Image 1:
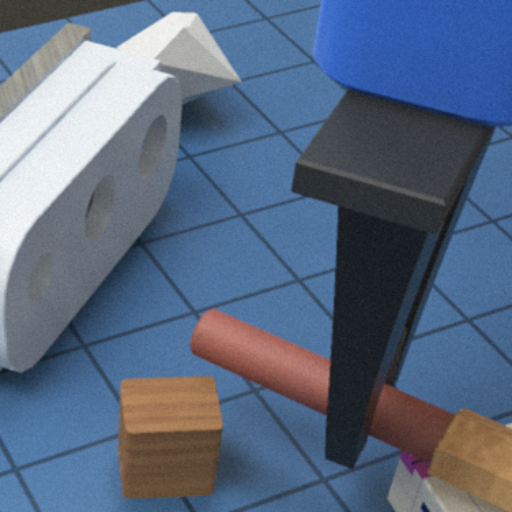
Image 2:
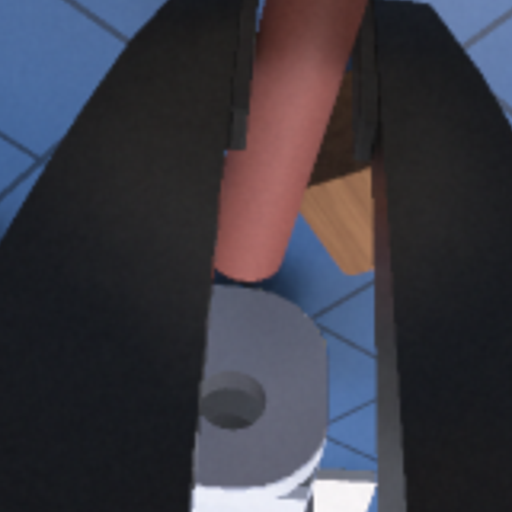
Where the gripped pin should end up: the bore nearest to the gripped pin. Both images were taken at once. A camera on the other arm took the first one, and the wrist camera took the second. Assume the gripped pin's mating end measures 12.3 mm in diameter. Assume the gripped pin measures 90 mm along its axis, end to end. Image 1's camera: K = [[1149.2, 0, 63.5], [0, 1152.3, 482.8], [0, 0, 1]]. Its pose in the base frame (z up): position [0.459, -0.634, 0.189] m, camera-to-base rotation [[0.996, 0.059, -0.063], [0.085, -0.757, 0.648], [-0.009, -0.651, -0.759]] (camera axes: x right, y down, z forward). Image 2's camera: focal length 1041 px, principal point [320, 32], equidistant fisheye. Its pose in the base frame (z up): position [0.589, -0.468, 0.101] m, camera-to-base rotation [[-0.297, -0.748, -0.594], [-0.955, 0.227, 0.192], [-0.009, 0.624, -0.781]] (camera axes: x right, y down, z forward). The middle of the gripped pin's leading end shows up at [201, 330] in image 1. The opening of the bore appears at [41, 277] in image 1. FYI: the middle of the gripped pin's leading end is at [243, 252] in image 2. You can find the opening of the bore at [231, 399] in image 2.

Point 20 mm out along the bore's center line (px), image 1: [109, 300]
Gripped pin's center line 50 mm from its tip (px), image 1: [388, 415]
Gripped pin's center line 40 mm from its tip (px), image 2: [298, 61]
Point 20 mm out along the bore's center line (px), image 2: [237, 341]
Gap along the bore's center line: 45.2 mm
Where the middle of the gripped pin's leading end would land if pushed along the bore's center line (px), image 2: [229, 400]
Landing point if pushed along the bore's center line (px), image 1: [41, 275]
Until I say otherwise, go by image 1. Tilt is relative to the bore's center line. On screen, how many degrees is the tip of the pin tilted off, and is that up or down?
5°, up
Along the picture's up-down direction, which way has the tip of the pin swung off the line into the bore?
Upward
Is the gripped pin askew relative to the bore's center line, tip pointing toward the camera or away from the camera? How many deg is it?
Away, 5°
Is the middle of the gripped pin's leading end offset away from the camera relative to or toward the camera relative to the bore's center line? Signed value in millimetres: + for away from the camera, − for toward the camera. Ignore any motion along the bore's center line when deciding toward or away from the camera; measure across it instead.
0.1
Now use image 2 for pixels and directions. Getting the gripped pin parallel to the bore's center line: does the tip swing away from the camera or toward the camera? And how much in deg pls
0°
